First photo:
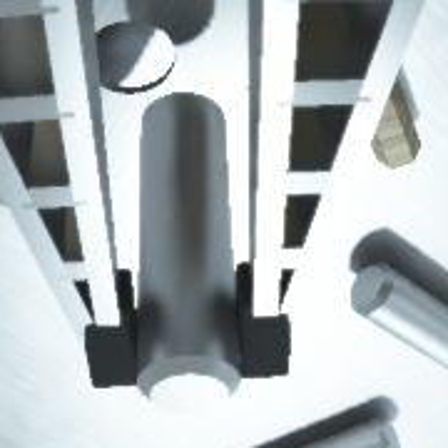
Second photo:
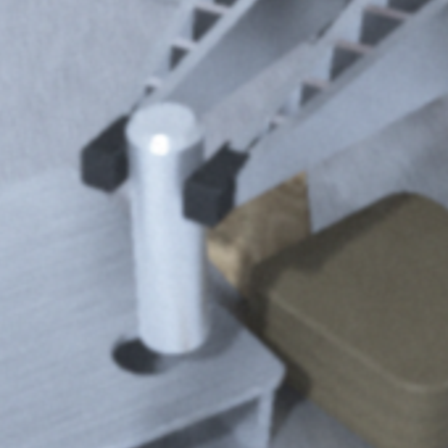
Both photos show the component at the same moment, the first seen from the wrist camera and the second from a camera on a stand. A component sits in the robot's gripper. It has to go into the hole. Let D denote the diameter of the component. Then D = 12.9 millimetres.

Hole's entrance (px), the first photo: [129, 58]
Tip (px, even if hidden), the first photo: [183, 115]
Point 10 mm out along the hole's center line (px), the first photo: [129, 97]
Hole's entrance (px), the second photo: [147, 352]
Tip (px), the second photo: [174, 336]
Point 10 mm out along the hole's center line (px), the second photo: [148, 311]
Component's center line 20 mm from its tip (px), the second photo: [171, 254]
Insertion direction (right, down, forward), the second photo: [0.02, 0.74, 0.68]
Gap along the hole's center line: 10.1 mm
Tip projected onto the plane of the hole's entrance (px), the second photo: [173, 376]
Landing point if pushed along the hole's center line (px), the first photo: [181, 75]
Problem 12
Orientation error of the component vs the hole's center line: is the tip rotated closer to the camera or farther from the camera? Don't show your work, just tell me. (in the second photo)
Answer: Farther
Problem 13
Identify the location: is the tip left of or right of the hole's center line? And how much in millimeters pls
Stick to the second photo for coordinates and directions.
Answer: 5.2 mm right
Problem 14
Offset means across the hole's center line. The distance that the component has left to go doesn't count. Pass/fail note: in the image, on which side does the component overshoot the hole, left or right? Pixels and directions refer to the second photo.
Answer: Right
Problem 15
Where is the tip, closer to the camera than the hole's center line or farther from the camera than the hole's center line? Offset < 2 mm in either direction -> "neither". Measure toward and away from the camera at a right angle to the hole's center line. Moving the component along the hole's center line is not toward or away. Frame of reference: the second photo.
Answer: Closer
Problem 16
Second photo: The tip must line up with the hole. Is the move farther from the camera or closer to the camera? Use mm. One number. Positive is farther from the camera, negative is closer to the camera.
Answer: 7.1
